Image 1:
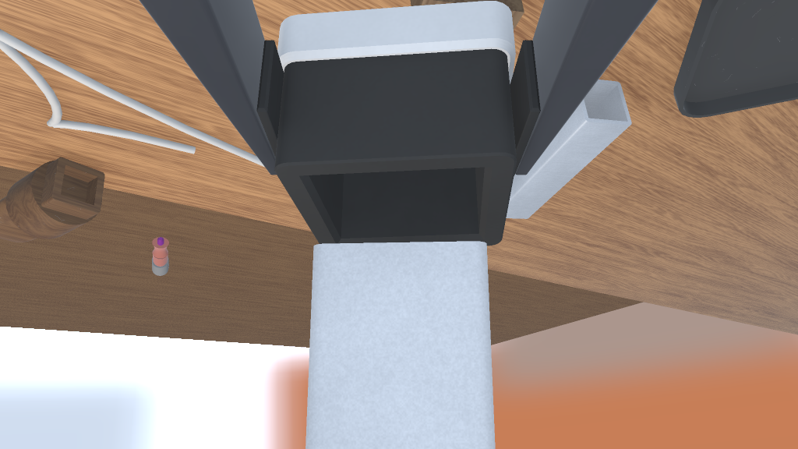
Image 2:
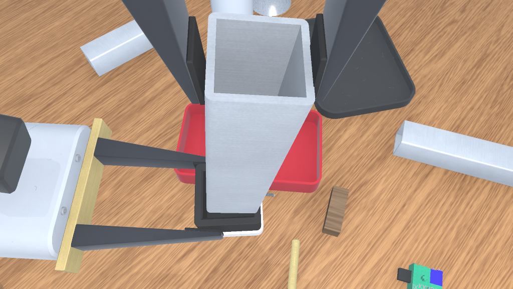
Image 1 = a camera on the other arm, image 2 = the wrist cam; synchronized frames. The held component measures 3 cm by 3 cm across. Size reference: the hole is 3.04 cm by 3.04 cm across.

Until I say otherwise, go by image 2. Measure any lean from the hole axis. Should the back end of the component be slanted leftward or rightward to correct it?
It should be slanted leftward.
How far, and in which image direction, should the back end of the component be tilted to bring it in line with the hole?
7° to the left
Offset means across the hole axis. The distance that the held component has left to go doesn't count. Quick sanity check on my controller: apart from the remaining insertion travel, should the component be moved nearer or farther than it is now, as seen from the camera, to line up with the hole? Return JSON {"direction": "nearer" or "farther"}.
{"direction": "farther"}
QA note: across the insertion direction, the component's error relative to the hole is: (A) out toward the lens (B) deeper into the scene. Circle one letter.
A
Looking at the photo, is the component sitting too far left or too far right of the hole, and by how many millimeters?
Too far right, 4 mm
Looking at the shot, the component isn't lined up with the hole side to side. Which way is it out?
Right
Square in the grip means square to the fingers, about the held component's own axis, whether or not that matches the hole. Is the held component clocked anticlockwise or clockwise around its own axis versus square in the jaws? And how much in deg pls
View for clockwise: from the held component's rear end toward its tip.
0 degrees
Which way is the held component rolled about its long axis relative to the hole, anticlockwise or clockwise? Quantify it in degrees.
2 degrees clockwise
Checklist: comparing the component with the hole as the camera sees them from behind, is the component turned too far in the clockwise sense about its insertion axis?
Yes
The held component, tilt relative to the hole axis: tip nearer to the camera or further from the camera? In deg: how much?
2 degrees further
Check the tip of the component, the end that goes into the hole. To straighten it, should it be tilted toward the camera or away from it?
Toward the camera
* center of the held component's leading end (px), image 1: (403, 260)
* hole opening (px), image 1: (402, 211)
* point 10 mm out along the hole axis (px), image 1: (403, 260)
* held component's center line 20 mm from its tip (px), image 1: (404, 366)
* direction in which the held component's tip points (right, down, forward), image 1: [0.00, -0.97, 0.26]
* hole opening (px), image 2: (227, 192)
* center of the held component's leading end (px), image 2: (232, 188)
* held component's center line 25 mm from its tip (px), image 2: (235, 174)
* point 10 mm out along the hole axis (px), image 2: (225, 187)
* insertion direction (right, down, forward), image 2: [0.01, 0.40, 0.92]
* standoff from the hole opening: 9 mm
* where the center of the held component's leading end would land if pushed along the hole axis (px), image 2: (233, 192)
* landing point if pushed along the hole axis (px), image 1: (403, 220)
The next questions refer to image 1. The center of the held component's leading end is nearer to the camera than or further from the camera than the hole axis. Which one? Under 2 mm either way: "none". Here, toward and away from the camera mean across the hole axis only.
further
